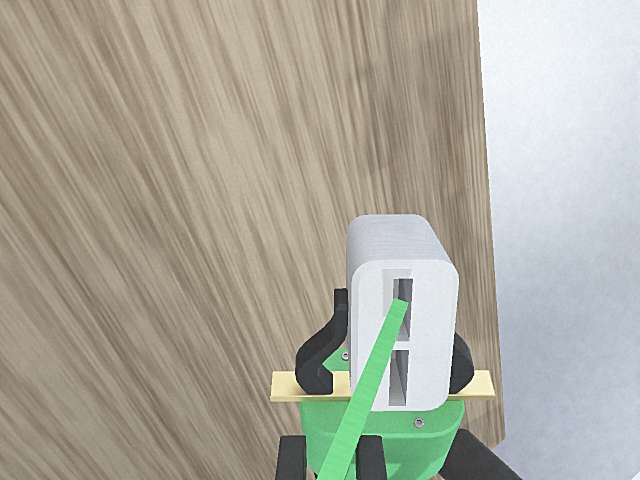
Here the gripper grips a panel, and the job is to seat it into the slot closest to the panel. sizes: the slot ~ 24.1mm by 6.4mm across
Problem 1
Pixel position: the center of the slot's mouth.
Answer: [401, 310]
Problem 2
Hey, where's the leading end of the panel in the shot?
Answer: [391, 329]
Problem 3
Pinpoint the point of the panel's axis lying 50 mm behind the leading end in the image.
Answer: [347, 441]
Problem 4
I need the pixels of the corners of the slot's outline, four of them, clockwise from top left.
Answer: [393, 278], [413, 278], [409, 341], [391, 341]
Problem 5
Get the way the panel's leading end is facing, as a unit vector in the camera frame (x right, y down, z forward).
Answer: [0.33, -0.36, 0.87]
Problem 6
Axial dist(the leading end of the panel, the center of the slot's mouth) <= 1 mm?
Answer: no
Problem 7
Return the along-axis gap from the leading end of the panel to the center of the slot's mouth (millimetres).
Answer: 12 mm
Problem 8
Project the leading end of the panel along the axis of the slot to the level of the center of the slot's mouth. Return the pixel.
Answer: [387, 310]
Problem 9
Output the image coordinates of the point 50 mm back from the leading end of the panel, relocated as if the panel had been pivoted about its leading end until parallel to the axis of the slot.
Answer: [418, 447]
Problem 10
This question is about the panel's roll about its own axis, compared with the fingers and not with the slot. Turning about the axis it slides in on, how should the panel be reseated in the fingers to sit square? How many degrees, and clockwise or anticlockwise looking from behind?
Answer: 13.6 degrees anticlockwise
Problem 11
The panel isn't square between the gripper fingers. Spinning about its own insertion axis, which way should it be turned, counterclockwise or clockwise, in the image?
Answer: counterclockwise
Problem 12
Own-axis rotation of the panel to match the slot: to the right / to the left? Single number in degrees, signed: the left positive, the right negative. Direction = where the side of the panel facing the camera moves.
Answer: +13.8
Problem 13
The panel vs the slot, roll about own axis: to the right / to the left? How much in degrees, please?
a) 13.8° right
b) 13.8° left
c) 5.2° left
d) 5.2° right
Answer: a
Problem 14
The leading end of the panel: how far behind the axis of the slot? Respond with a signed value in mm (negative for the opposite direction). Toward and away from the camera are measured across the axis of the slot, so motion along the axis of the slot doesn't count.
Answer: -1
